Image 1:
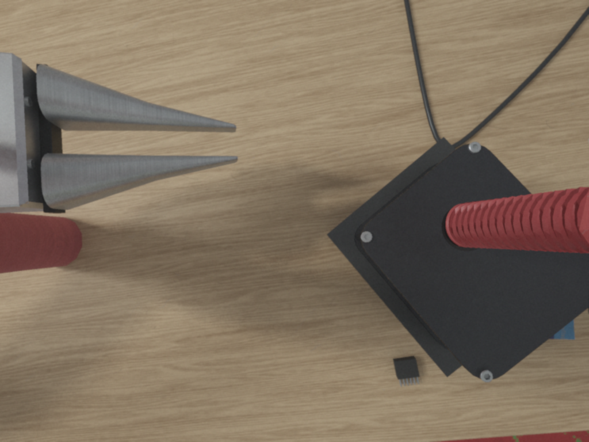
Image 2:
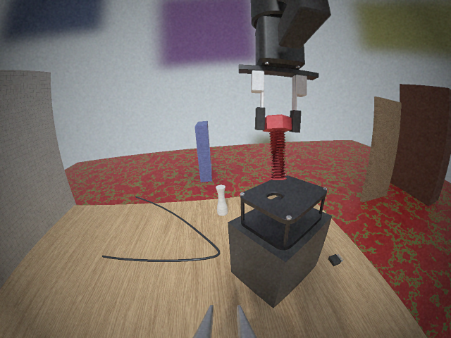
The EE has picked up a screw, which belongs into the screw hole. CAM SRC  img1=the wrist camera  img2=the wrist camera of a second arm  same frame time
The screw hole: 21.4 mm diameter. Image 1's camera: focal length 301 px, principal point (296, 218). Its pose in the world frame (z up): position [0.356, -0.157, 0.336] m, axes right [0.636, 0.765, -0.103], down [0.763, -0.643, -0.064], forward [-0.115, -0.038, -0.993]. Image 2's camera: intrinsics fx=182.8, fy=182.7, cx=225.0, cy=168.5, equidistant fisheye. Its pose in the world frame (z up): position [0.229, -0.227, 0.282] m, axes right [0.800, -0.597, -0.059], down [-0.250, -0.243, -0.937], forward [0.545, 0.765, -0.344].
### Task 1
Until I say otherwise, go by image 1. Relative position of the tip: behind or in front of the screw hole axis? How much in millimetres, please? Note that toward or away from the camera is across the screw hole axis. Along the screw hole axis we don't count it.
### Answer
In front, 13.5 mm

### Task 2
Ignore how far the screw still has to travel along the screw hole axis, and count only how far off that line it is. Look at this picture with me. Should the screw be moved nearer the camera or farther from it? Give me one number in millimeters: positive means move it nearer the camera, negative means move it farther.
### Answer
-13.5 mm

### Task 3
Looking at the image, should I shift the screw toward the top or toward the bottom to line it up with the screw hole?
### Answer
Shift it toward the bottom of the image.

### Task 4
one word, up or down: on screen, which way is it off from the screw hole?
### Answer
up

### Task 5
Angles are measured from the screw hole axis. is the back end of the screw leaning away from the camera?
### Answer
yes

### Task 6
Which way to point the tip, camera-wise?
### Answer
Away from the camera.
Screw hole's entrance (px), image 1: (466, 227)
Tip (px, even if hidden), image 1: (463, 225)
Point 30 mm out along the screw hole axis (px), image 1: (497, 225)
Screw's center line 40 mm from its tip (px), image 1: (558, 221)
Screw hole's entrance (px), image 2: (275, 195)
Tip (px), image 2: (278, 179)
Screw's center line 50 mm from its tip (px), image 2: (277, 136)
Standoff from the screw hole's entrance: 28.8 mm
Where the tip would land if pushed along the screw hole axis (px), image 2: (277, 200)
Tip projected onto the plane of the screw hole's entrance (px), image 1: (439, 227)
